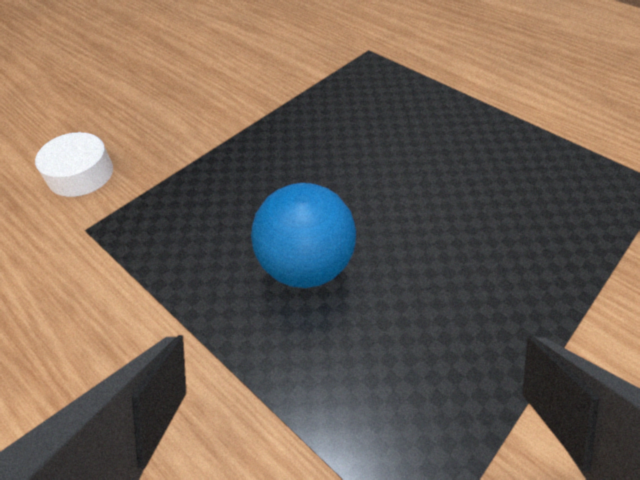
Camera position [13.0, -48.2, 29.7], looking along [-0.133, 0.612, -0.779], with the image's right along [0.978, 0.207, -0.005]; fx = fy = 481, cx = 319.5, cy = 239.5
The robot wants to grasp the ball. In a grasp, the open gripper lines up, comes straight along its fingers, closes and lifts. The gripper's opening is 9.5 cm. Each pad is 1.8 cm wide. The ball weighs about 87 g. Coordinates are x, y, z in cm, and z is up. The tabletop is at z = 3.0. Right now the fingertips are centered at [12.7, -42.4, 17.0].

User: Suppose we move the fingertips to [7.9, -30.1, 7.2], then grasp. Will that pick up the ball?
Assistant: Yes.

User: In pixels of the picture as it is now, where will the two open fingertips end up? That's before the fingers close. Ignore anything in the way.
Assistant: [223, 231] and [379, 231]

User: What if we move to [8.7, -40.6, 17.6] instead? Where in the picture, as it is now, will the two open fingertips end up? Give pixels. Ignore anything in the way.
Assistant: [79, 277] and [392, 278]

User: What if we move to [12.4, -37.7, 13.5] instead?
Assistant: [242, 292] and [481, 293]

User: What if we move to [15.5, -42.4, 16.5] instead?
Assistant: [282, 389] and [622, 391]
